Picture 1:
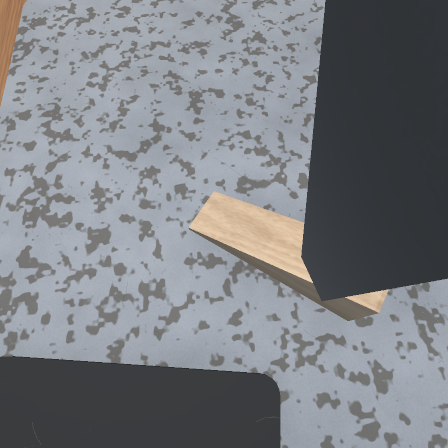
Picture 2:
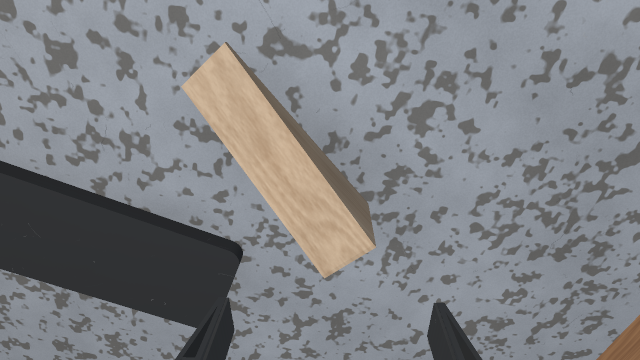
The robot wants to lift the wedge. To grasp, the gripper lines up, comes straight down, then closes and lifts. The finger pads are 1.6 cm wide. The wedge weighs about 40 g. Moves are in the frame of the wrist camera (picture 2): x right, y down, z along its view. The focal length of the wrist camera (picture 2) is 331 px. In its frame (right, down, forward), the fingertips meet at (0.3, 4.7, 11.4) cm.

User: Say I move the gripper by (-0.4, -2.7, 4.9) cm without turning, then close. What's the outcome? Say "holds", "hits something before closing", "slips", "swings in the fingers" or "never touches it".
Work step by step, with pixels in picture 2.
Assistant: Open fingertips: (250, 218) and (388, 220)
Their height above the table: 2.1 cm
Way in: clear.
The fingers overlap it by 1.7 cm from their tips.
Width at the pads: 4.6 cm
Once gripped, the pads press on it about 5° from head-on.
Weight: about 40 g
Center of mass: (300, 181), 2.4 cm horizontally from the middle of where it's gripped
The pads can hold that.
Answer: holds
